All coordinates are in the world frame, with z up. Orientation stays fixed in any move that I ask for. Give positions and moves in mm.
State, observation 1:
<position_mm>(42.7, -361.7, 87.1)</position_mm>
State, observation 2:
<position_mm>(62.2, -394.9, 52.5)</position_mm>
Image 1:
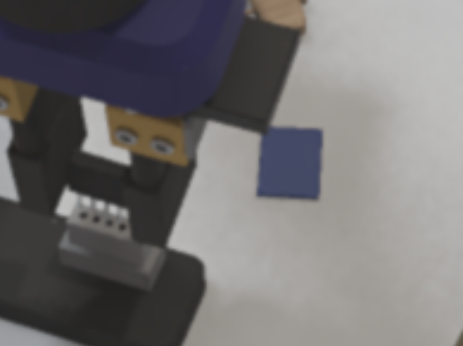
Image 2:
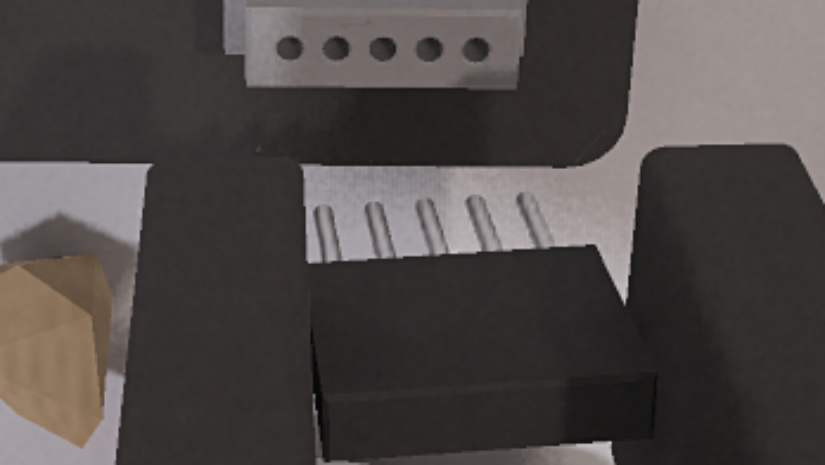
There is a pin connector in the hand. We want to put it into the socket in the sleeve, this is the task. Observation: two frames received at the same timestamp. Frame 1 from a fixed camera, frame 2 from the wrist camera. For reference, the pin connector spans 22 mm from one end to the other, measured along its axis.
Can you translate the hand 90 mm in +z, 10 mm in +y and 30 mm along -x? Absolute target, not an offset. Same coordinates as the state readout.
(32.2, -384.9, 142.5)
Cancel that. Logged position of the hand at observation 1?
(42.7, -361.7, 87.1)
